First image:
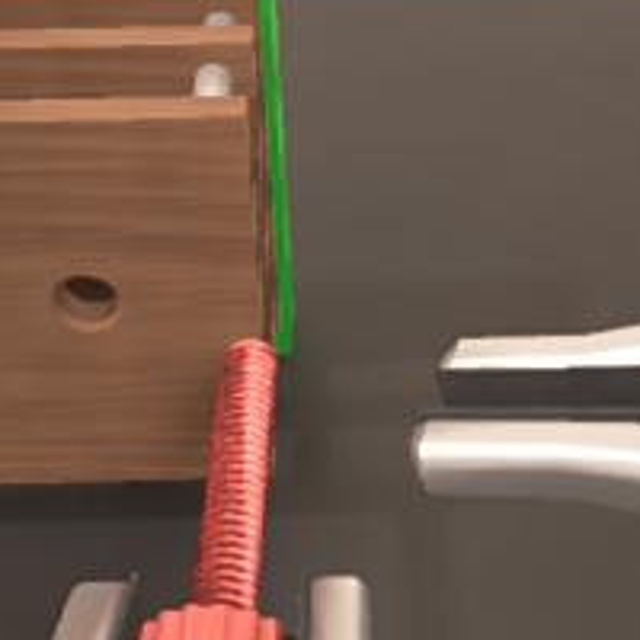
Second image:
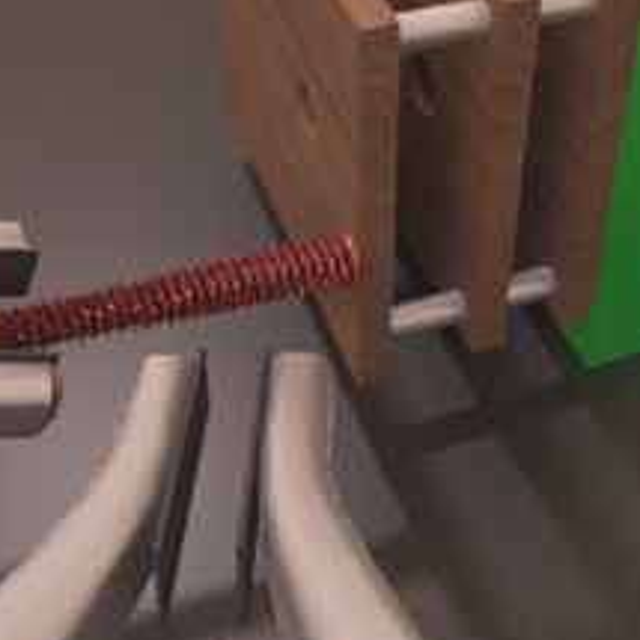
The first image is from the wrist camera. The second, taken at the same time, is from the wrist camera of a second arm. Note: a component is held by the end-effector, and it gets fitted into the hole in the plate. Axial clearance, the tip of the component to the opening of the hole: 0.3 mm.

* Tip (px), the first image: (251, 358)
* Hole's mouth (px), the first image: (86, 303)
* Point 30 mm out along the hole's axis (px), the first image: (48, 465)
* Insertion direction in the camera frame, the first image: [-0.02, -0.65, 0.76]
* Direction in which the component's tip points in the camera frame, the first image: [0.01, -0.64, 0.77]
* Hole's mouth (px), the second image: (304, 109)
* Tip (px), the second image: (352, 258)
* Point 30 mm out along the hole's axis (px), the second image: (104, 152)
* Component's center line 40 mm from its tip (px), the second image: (63, 320)
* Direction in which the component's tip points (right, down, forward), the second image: [0.95, -0.17, 0.27]
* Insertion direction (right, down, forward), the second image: [0.94, -0.20, 0.29]
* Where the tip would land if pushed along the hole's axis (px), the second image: (354, 257)
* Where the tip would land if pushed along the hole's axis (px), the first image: (251, 357)

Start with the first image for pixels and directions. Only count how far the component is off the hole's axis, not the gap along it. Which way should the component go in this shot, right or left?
It should go left.

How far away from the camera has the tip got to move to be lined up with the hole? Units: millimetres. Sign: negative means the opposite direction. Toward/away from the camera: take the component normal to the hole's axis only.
-5.7

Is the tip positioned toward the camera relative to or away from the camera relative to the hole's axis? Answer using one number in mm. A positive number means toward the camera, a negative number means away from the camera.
-5.7

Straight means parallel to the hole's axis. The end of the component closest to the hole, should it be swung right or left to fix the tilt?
It should be swung left.

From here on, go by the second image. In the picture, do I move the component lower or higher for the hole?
Move it higher in the picture.
